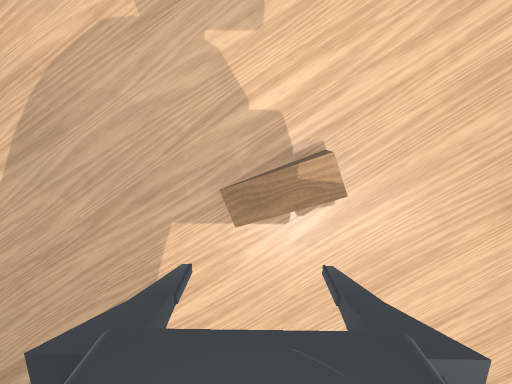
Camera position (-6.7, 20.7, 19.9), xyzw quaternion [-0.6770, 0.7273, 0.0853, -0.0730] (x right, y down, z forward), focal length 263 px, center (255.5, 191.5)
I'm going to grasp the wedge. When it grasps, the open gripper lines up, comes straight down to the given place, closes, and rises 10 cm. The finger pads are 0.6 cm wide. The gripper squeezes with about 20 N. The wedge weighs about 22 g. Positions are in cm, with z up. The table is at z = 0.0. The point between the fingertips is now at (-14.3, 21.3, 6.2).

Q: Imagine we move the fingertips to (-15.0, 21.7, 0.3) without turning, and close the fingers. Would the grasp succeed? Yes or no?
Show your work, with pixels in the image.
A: Open fingertips: (206, 238) and (299, 239)
Their height above the table: 0.3 cm
Way in: clear.
Between the pads: nothing. They close 0.6 cm to the side of it.
Answer: No

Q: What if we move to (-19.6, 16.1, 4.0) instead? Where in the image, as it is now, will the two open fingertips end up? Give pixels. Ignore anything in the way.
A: (284, 316) and (391, 318)

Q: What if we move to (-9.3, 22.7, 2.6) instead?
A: (175, 172) and (286, 174)

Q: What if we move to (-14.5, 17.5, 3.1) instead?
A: (259, 243) and (367, 244)

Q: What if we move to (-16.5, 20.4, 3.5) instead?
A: (219, 276) and (326, 277)

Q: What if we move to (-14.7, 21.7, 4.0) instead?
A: (195, 256) and (308, 257)

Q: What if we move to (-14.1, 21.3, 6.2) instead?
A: (191, 265) and (322, 266)
